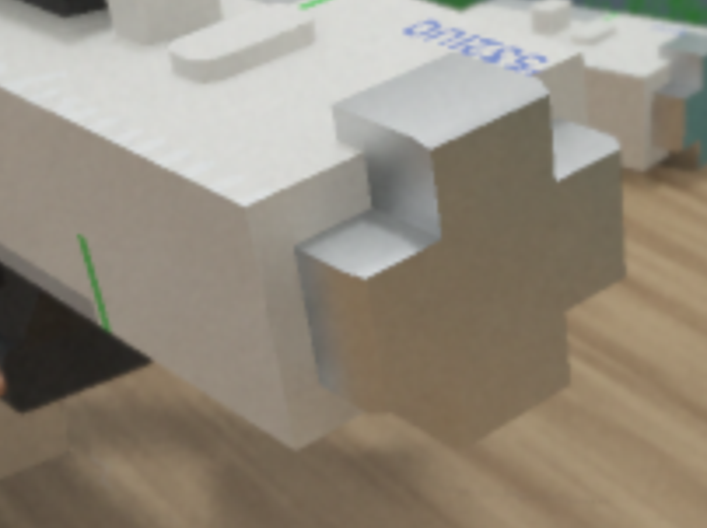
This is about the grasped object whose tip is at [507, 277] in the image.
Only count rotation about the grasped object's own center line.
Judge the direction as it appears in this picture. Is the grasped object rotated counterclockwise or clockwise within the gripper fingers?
Counterclockwise
